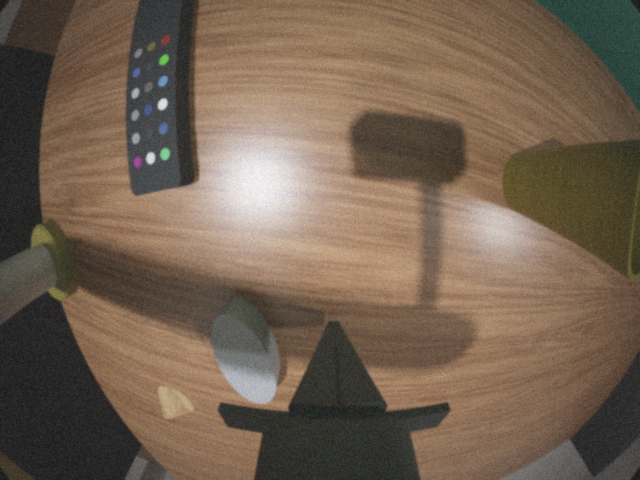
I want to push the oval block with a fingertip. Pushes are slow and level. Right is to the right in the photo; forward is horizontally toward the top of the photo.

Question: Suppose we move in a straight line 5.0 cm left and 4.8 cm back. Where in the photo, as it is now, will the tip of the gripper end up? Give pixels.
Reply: (268, 370)

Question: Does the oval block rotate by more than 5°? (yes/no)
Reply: yes

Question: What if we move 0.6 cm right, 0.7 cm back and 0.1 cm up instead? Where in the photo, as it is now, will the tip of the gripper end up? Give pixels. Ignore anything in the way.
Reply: (341, 335)

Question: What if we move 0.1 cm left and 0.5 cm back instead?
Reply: (330, 332)

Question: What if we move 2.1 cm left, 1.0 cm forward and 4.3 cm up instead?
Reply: (294, 360)

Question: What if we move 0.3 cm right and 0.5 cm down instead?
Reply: (337, 322)
